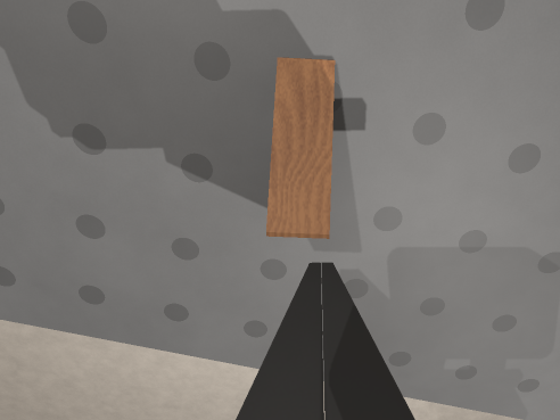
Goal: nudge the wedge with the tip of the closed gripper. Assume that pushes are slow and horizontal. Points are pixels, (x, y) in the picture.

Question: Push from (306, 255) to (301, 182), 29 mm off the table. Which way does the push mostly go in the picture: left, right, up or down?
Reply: up

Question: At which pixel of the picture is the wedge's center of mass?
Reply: (302, 158)

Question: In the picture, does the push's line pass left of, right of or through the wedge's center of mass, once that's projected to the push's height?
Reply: Through it

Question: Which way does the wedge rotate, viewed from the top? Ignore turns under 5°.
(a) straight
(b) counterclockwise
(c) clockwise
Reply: a
